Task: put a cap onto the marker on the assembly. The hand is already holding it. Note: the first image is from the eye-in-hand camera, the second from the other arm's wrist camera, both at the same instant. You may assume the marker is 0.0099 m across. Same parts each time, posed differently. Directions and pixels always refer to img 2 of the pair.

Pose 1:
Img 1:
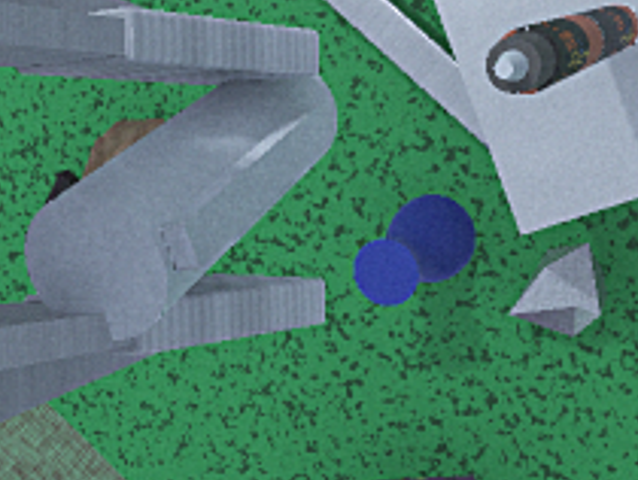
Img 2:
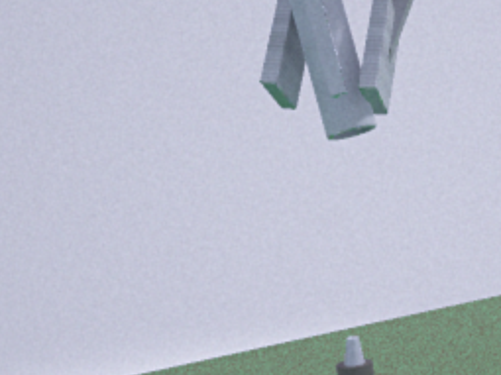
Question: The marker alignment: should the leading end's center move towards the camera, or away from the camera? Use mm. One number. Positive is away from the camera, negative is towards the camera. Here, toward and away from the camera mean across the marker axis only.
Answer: -13.9
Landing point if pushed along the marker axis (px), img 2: x=367, y=325
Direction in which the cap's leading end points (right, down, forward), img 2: [0.27, 0.96, -0.05]

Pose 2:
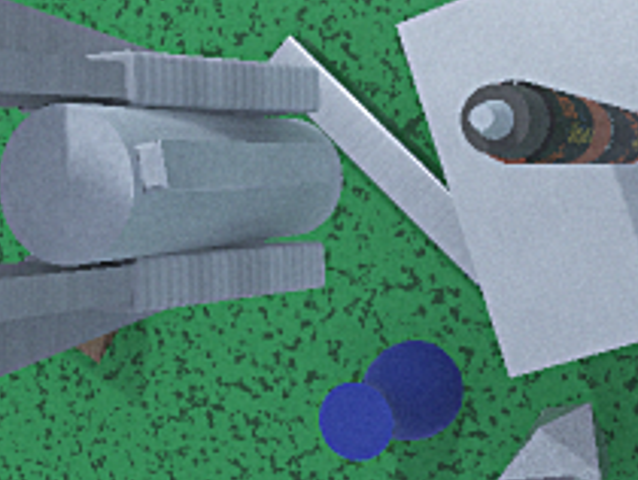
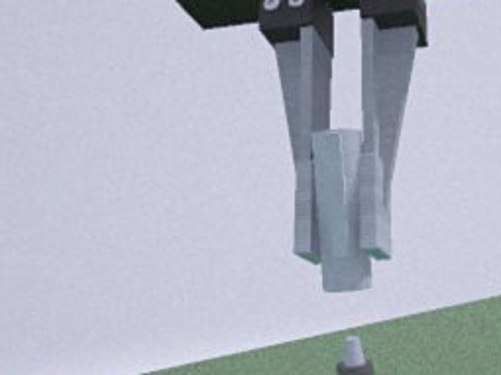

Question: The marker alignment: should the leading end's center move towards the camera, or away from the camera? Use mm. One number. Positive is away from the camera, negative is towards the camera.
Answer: -22.4
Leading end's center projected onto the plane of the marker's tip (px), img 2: x=350, y=321
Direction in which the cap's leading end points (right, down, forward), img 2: [0.08, 1.00, -0.06]

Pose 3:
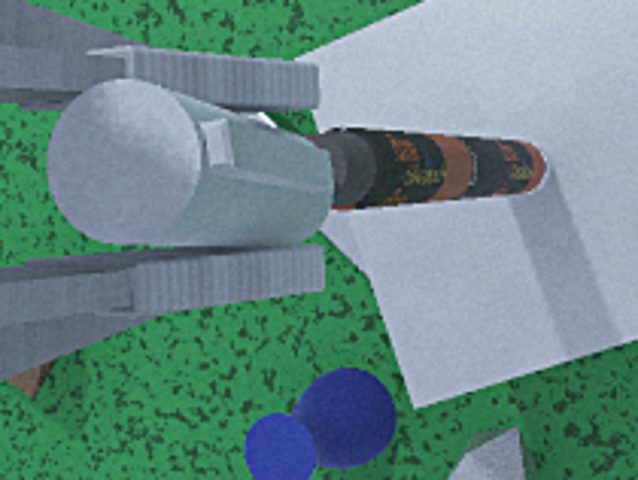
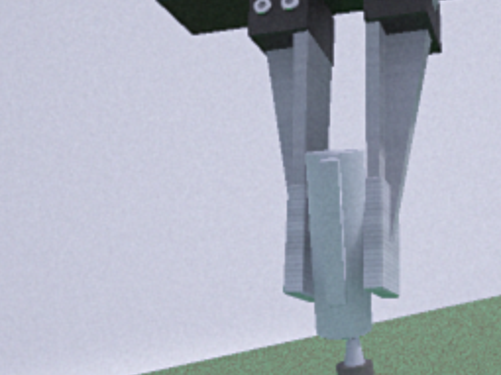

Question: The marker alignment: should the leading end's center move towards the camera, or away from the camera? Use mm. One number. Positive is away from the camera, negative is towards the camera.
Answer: -2.0
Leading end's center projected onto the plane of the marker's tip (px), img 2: x=344, y=336
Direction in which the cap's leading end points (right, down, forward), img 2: [0.04, 0.99, 0.12]
